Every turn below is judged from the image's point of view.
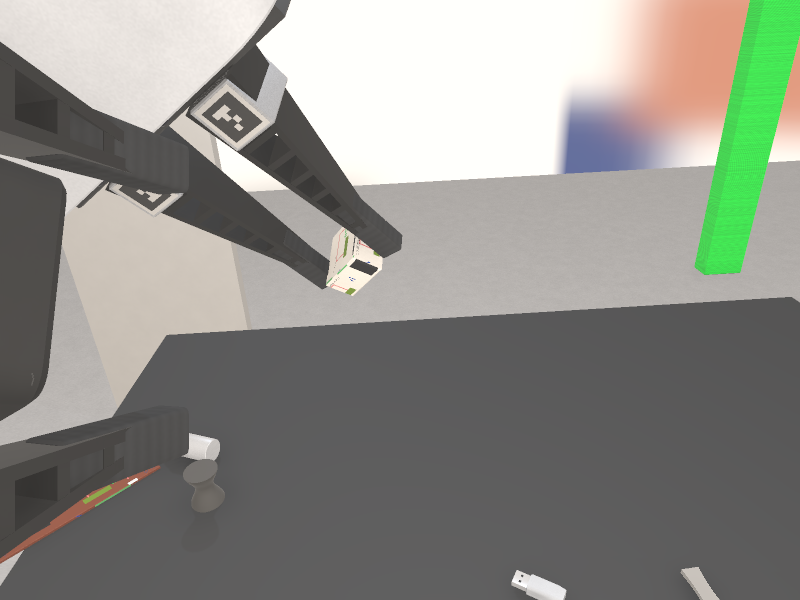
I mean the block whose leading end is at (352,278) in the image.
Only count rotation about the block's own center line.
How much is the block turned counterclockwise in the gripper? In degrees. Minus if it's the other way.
17.7

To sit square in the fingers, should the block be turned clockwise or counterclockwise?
clockwise

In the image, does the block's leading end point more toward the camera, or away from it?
toward
